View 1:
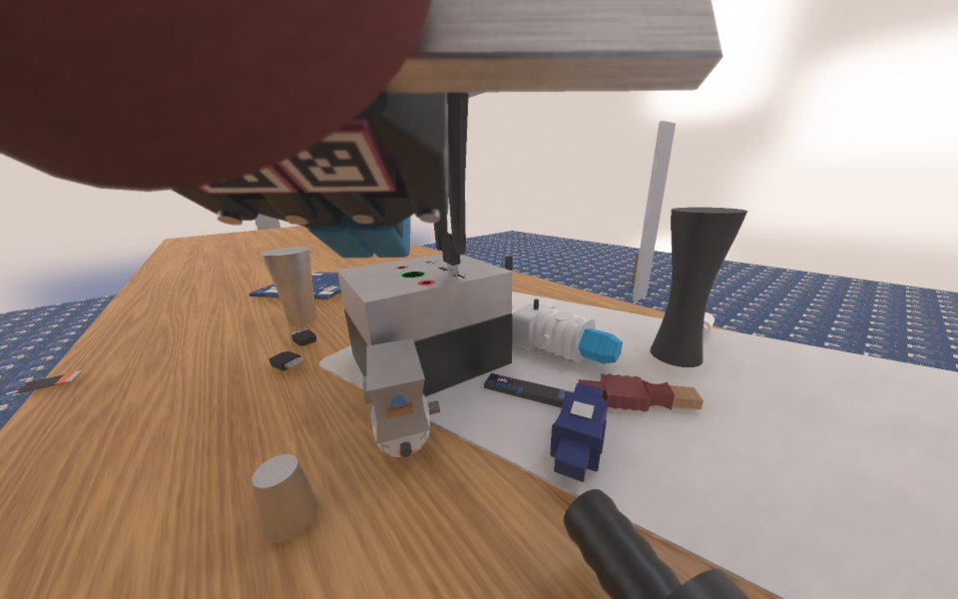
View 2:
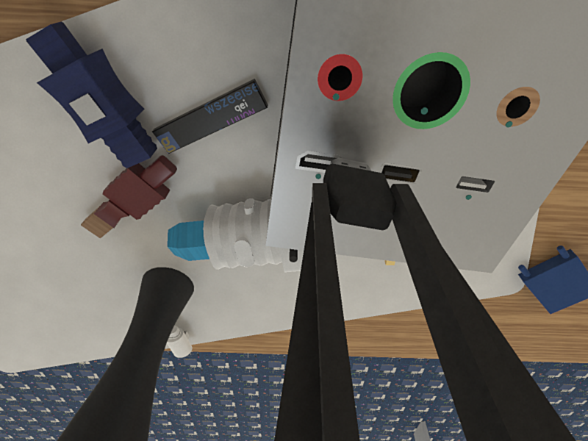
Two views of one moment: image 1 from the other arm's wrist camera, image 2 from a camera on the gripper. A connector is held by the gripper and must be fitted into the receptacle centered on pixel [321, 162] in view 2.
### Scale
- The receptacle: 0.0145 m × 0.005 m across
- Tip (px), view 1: [452, 273]
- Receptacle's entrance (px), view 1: [459, 276]
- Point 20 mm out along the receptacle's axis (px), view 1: [457, 251]
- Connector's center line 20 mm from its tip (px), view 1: [450, 249]
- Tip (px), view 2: [350, 165]
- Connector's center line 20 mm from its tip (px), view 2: [358, 196]
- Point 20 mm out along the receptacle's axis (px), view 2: [324, 194]
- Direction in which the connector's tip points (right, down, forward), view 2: [0.01, -0.58, 0.82]
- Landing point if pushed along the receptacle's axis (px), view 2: [350, 165]
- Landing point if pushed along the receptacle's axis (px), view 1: [452, 273]

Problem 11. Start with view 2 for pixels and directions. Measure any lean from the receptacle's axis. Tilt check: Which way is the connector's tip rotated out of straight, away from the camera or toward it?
The tip is rotated 2° away from the camera.

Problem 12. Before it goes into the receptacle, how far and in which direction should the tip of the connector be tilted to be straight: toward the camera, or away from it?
2° toward the camera

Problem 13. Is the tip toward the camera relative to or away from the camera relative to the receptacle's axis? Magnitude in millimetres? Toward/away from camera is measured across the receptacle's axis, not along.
Away, 3.2 mm

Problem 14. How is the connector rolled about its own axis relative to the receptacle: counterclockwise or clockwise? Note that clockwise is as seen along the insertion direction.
Clockwise

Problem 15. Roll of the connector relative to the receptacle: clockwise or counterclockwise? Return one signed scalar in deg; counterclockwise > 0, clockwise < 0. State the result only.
-3

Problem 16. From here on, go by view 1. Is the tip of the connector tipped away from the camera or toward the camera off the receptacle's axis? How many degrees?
Away, 1°

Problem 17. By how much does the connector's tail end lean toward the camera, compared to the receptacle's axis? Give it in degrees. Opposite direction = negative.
1
